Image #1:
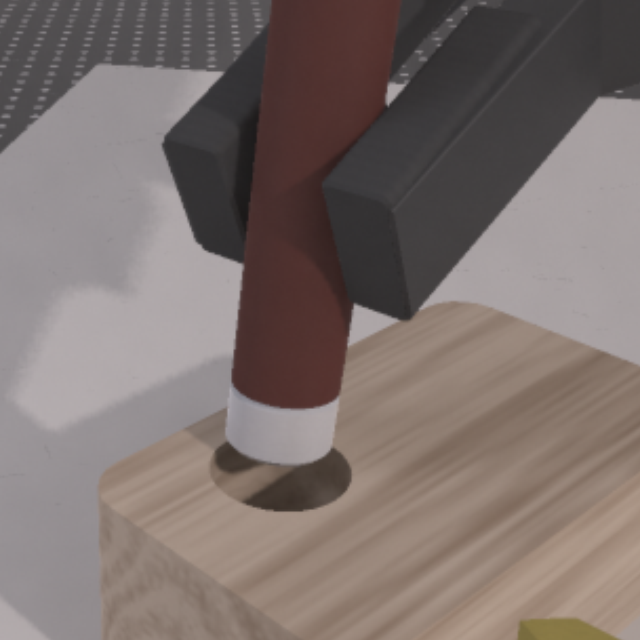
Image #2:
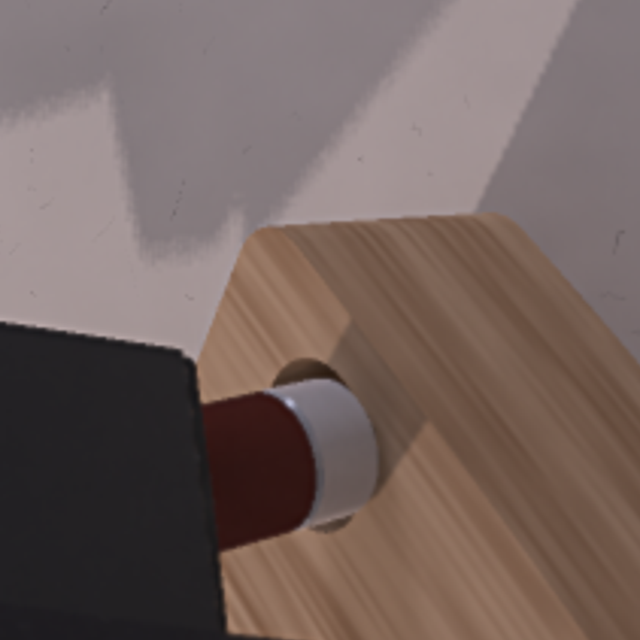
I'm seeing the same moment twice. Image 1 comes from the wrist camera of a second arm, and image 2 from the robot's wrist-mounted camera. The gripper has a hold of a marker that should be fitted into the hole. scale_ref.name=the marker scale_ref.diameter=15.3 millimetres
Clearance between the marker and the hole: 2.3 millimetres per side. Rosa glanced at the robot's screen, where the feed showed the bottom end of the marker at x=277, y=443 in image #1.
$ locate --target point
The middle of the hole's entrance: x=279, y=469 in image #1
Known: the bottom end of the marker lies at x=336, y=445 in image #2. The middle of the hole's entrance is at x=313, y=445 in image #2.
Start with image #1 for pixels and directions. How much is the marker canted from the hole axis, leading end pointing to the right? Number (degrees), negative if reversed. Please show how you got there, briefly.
Leading end at x=277, y=443
50 mm back along its center line: x=323, y=95
If it were straight, that would be at x=301, y=102
The difference has a component of 21.1 px to the right
At about 8.21 px/mm, that's 21.1 / 8.21 = 2.6 mm
Its rear end leans asin(2.6 / 50) = 3° that way, so its leading end points to the left
=> -3
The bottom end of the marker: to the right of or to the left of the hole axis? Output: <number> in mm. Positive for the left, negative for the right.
0.6
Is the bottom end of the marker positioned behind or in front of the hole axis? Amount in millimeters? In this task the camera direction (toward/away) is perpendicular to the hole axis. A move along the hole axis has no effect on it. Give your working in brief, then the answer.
Image #1: leading end at x=277, y=443, hole at x=279, y=469
Image #2: leading end at x=336, y=445, hole at x=313, y=445
Let g be the gap along the axis, d the offset away from image #1's camera, and s the offset to the right in image #1
s ≈ -0.6 mm
In image #1 it looks 3.7 mm out along the axis: 0.82 g + 0.57 d = 3.7
In image #2 it looks -2.5 mm out along the axis: 0.82 g - 0.57 d + 0.11 s = -2.5
Solving: g = 0.8 mm, d = 5.4 mm
=> behind, 5.4 mm
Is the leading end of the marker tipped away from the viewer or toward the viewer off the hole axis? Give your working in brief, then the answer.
If it were straight, the marker would be seen about 57° from end-on
It's seen about 61° from end-on
Its rear end leans 61 - 57 = 4° away from the viewer, so its leading end points toward the viewer
=> toward
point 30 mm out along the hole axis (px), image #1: x=294, y=275
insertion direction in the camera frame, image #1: [0.02, 0.85, 0.52]
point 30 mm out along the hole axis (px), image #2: x=77, y=484
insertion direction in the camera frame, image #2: [0.89, -0.15, 0.43]
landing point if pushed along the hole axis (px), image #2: x=342, y=445
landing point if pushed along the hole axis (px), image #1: x=277, y=447
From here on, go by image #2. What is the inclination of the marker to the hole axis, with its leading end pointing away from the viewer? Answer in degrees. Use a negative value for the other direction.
4
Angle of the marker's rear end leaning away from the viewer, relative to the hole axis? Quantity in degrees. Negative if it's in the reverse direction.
-4
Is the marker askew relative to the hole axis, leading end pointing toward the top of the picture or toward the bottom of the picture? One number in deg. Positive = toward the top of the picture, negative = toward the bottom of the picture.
4
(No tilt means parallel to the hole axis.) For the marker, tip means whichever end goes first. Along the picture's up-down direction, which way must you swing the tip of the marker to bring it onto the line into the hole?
Downward
